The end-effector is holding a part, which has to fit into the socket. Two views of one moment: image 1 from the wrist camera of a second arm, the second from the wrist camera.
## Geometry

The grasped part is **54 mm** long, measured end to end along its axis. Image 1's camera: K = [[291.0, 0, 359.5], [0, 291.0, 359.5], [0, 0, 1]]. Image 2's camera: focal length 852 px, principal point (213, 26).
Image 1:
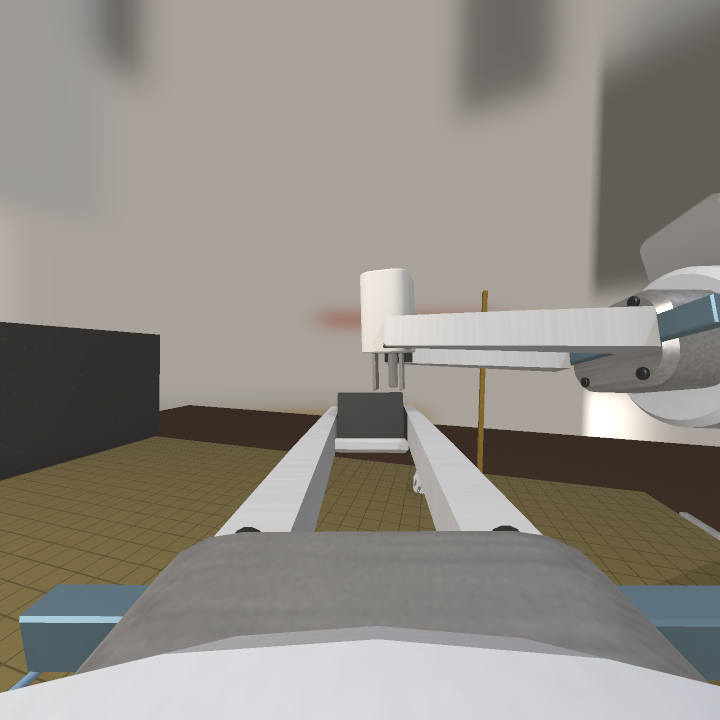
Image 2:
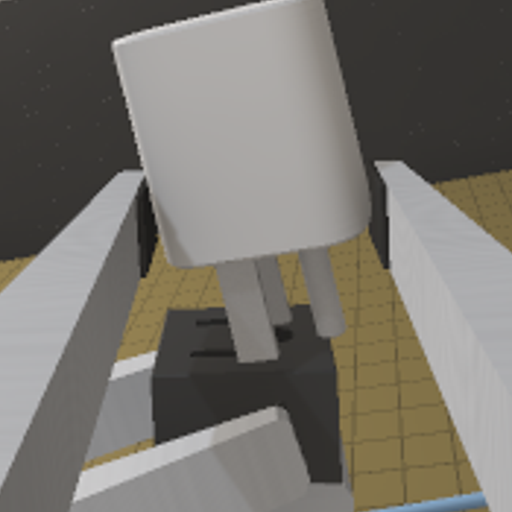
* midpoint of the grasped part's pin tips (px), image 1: (391, 388)
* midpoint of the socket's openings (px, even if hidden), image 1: (371, 394)
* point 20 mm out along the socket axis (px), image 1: (371, 352)
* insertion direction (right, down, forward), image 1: [0.00, 0.98, -0.18]
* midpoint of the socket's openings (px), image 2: (243, 336)
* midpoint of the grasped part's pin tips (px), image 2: (297, 337)
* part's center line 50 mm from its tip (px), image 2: (223, 39)
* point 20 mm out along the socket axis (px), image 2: (238, 223)
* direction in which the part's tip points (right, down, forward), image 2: [0.24, 0.97, 0.04]
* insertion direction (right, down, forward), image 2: [0.05, 1.00, 0.06]
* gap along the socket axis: 3.4 mm
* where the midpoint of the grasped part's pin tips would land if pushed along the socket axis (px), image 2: (298, 358)
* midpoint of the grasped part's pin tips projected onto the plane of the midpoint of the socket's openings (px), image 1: (391, 395)
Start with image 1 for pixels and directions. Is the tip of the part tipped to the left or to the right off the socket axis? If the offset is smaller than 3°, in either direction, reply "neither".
neither
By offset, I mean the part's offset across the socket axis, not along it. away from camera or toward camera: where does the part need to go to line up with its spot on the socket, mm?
toward camera, 8.7 mm
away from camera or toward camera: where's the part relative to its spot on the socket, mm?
away from camera, 8.7 mm
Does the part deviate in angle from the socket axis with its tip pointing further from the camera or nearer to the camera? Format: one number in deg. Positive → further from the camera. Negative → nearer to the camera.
11.1
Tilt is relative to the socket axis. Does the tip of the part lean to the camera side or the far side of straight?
It leans to the far side, by 11.1°.
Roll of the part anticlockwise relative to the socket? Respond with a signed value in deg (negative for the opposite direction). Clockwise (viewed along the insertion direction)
-12.0
